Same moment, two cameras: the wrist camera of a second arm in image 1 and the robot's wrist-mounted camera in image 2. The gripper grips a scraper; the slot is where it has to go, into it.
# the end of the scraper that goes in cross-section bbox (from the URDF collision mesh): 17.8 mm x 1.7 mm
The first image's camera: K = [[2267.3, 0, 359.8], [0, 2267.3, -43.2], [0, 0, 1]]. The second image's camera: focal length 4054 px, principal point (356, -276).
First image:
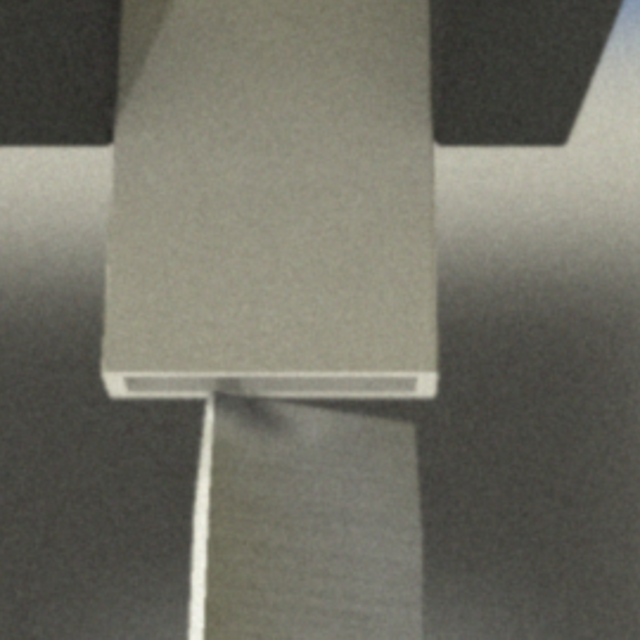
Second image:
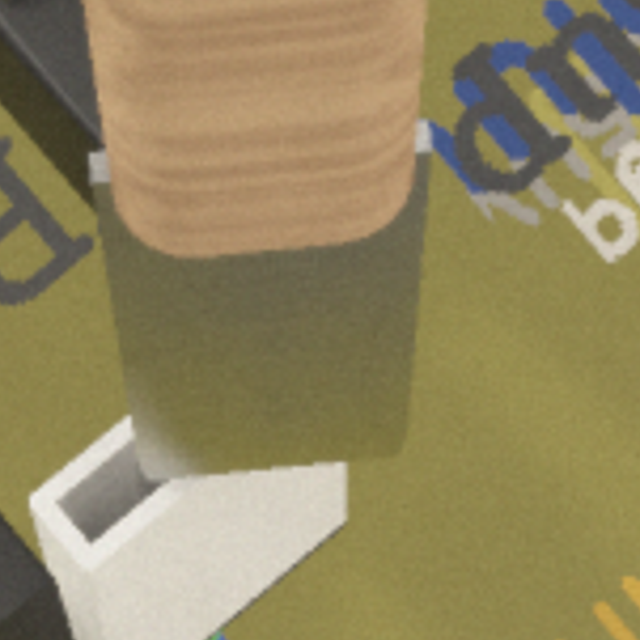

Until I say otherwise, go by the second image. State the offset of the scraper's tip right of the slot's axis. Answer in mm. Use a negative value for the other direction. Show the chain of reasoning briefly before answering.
Tip at (272, 463), slot at (187, 429)
Gap along the axis ≈ 0.2 mm
Pushed straight in, it lands at (272, 463)
Its miss has a component of 81.2 px right
Scale that way ≈ 14.83 px/mm
Offset = 81.2 / 14.83 = 5.5 mm
So: 5.5

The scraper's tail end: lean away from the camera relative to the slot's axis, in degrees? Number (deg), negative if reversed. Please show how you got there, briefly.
If it were straight, the scraper would be seen about 16° from end-on
It's seen about 14° from end-on
Its tail end leans 16 - 14 = 2° towards the camera, so its tip points away from the camera
So: -2

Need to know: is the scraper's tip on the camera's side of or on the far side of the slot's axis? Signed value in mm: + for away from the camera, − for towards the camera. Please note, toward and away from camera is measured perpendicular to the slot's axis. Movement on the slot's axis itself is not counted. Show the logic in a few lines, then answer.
The second image: tip at (272, 463), slot at (187, 429)
The first image: tip at (313, 409), slot at (271, 384)
Let g be the gap along the axis, d the offset away from the second image's camera, and s the offset to the right in the second image
s ≈ 5.5 mm
In the second image it looks -3.1 mm out along the axis: 0.28 g + 0.96 d - 0.03 s = -3.1
In the first image it looks 1.6 mm out along the axis: 0.97 g - 0.22 d + 0.14 s = 1.6
Solving: g = 0.2 mm, d = -3.1 mm
So: -3.1

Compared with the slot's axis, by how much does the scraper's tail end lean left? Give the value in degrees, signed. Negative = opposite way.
0

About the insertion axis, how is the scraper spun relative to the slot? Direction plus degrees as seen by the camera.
CW 35°

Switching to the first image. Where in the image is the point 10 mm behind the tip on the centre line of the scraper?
(310, 553)

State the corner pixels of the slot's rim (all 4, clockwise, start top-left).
(123, 377), (416, 377), (415, 392), (128, 392)

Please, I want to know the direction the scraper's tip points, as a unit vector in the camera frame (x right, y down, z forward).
[0.01, -0.91, 0.40]

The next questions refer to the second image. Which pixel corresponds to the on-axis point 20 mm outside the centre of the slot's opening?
(174, 340)

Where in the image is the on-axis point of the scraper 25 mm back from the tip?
(268, 366)

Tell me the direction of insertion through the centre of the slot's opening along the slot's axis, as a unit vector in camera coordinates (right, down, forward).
[0.00, 0.44, 0.90]

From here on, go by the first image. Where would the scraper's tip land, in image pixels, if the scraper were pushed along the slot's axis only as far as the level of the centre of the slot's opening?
(313, 405)

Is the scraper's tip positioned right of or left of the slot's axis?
right

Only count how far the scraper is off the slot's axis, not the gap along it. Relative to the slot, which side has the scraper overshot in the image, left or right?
Right
